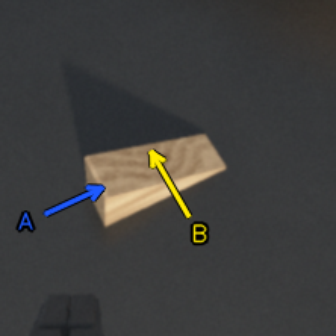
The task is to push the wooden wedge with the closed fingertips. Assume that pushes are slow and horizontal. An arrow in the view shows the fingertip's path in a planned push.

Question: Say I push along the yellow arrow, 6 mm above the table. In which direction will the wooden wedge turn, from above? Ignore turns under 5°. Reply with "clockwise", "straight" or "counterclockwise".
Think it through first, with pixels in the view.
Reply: The push goes from (188, 215) to (152, 152).
In the view, it goes mostly up.
The center of mass is at (141, 177). Projected to the push's height, it's at (140, 183).
The push's line passes right of the center of mass.
Pushing up, right of the center of mass, turns it counterclockwise.
Answer: counterclockwise
